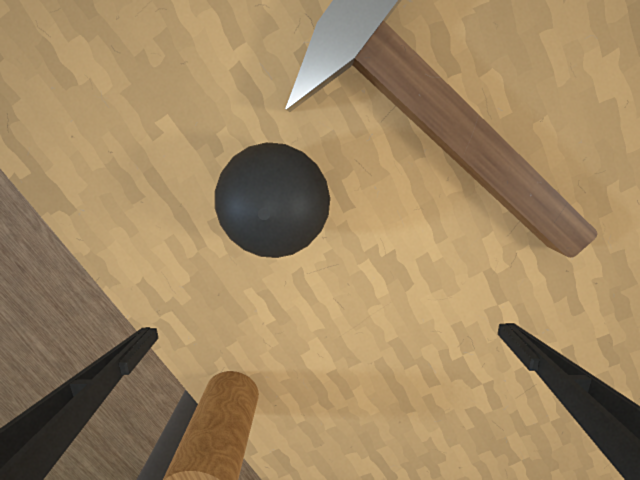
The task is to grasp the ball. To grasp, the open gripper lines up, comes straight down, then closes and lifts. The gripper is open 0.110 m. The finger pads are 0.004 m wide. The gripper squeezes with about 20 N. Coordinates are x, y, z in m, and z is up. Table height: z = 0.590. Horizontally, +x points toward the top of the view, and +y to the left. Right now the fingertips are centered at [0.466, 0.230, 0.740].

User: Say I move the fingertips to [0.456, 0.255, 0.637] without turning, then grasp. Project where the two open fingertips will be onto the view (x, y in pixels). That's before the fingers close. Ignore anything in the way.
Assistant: [199, 253] and [372, 250]

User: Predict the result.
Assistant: A finger catches its edge, and pushes it aside.

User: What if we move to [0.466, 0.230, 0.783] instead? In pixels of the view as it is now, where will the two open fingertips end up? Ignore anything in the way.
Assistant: [61, 448] and [602, 445]

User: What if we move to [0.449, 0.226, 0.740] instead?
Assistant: [179, 375] and [503, 372]

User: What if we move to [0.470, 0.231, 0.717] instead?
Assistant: [184, 290] and [468, 286]

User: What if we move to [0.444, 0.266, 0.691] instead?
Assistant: [141, 313] and [365, 310]
